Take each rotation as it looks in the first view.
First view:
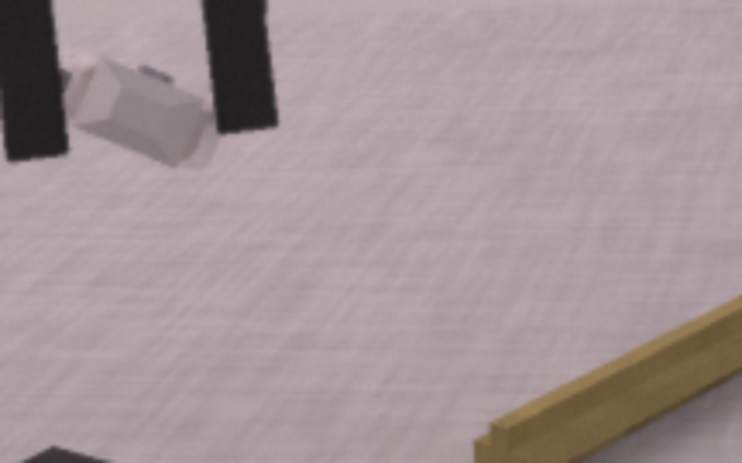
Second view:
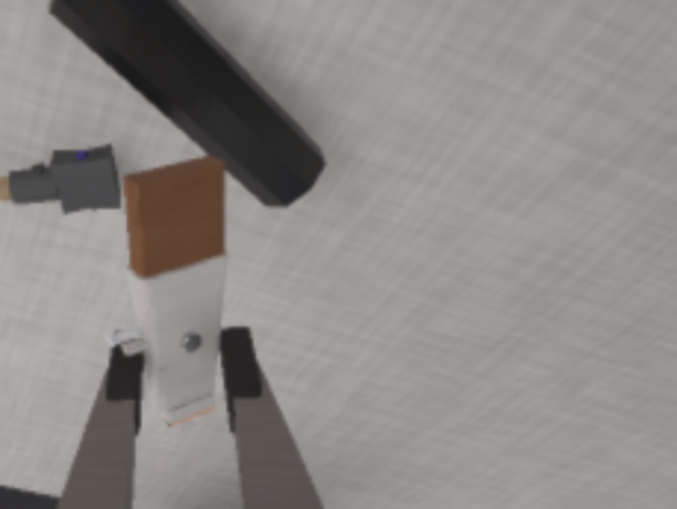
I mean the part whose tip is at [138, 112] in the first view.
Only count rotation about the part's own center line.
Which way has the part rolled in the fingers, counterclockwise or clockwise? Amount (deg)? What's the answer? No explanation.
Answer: Clockwise, 30°
